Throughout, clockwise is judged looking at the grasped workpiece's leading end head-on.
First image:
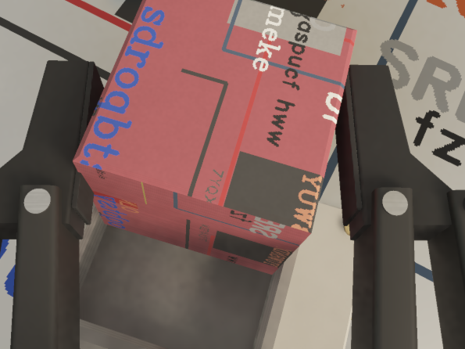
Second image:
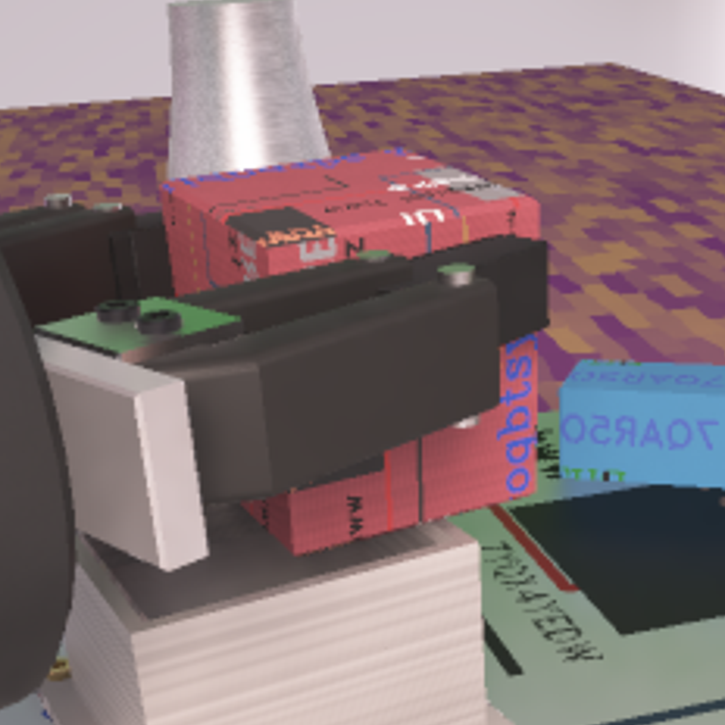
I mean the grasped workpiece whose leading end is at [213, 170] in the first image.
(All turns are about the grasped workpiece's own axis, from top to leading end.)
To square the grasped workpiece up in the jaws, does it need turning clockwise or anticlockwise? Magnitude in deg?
clockwise, 15.9°
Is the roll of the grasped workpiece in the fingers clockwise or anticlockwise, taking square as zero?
anticlockwise
